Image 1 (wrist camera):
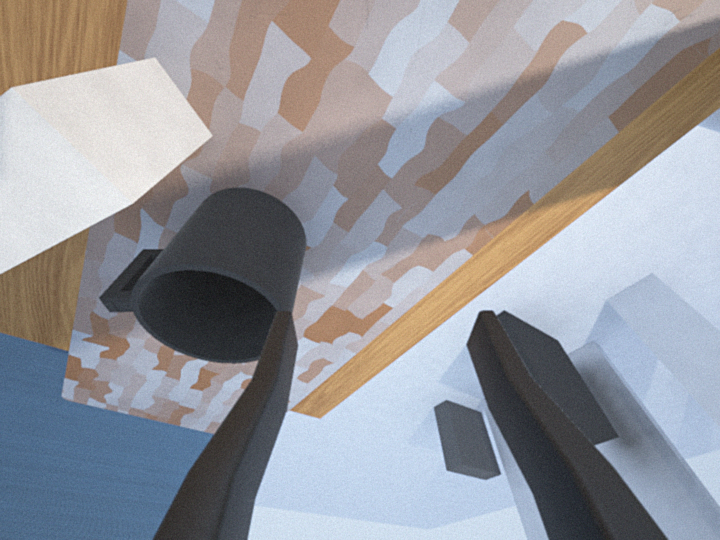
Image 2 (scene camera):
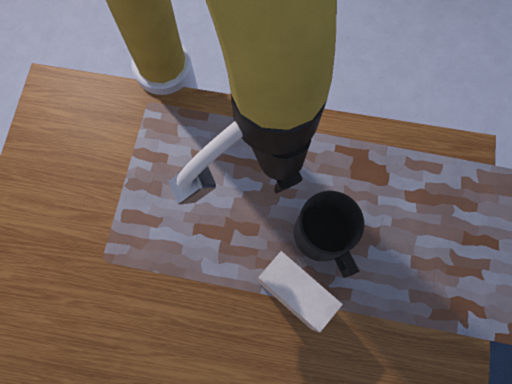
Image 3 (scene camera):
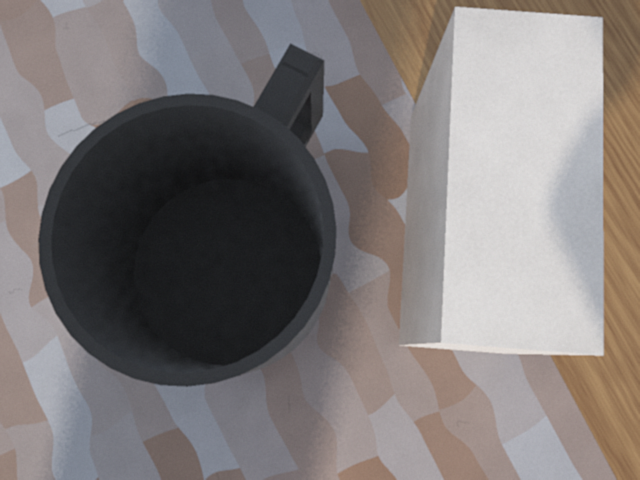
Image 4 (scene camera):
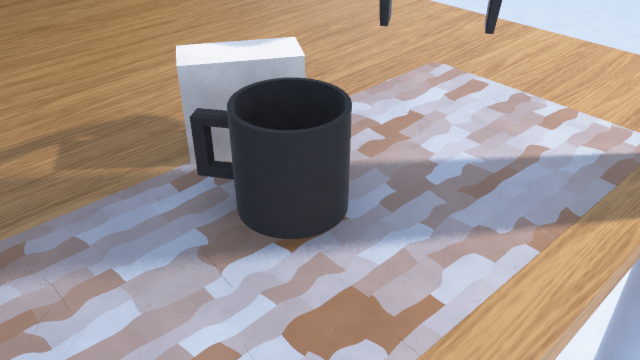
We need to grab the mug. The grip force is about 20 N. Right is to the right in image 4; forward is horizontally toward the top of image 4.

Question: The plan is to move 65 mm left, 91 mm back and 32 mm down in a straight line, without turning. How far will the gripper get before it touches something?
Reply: All the way
